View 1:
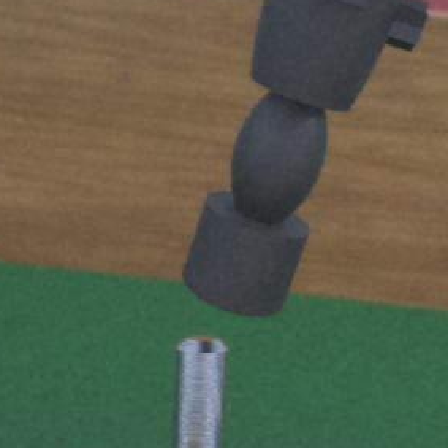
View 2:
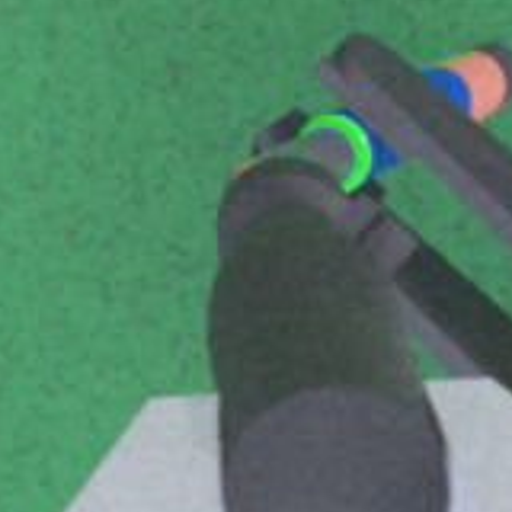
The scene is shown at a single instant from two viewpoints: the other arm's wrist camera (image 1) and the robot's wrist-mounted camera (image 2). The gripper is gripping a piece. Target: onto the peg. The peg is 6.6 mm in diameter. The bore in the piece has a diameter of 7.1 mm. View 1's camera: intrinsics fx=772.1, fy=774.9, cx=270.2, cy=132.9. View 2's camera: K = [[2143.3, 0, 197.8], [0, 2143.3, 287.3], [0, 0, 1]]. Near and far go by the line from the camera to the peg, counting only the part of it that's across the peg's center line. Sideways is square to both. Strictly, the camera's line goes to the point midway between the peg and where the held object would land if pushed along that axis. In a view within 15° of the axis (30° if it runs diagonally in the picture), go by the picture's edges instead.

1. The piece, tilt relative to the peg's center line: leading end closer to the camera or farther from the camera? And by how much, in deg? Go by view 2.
farther, 21.9 degrees
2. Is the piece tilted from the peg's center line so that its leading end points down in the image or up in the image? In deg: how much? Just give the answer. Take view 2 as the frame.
up, 10.7 degrees
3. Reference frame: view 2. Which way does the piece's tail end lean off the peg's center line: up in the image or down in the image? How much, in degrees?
down, 10.7 degrees
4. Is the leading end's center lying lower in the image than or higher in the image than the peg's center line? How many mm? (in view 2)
lower, 4.0 mm
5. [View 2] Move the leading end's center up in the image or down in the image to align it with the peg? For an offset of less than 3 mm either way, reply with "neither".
up
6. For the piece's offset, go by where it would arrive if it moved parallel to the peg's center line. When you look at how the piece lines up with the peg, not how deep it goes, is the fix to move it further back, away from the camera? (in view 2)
Yes
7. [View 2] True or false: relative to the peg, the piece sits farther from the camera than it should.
False
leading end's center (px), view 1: [232, 289]
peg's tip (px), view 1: [202, 338]
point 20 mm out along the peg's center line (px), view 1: [211, 181]
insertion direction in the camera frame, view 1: [-0.05, 0.99, -0.11]
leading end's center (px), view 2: [285, 223]
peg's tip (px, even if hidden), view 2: [247, 196]
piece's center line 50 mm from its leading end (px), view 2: [311, 362]
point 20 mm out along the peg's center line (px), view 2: [161, 239]
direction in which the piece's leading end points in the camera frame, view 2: [0.00, -0.23, 0.97]
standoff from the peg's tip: 6.8 mm
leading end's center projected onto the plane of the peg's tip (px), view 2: [311, 208]
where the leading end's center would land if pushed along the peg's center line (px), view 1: [229, 347]
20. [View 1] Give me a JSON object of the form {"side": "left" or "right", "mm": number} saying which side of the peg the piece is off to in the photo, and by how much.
{"side": "right", "mm": 3.3}
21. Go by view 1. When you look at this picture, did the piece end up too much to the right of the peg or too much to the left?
right
